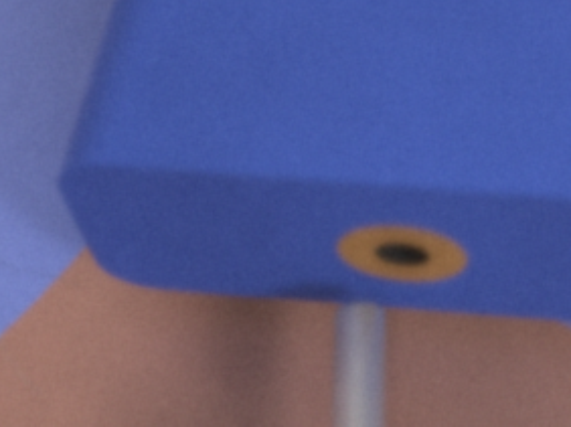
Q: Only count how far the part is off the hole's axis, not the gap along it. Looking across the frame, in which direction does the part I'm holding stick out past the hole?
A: To the left.
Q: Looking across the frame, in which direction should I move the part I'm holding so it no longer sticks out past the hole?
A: To the right.
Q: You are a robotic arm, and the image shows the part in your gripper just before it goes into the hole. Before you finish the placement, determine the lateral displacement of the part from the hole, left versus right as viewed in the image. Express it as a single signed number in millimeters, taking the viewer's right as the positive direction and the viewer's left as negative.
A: -3 mm
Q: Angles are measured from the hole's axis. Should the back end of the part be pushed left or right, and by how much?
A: Left, 8°
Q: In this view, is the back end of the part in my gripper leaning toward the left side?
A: No
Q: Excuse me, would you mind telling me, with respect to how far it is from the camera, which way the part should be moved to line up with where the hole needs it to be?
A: Nearer the camera
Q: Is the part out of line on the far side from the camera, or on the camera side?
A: On the far side from the camera, 7 mm.
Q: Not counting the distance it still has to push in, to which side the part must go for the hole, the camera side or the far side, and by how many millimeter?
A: To the camera side, 7 mm.
